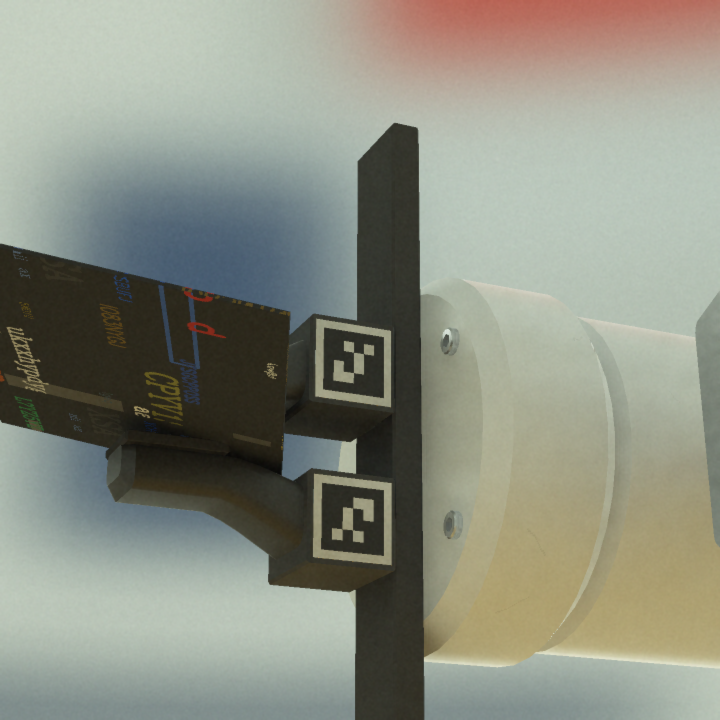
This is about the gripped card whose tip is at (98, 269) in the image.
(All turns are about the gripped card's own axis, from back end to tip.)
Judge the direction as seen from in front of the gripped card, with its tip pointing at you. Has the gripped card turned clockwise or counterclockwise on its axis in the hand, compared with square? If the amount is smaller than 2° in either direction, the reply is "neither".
clockwise
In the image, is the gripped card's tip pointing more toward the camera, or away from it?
toward
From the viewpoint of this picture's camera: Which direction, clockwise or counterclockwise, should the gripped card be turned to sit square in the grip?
counterclockwise
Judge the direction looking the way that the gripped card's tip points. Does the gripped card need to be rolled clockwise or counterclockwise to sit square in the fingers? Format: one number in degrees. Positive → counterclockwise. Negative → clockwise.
-13
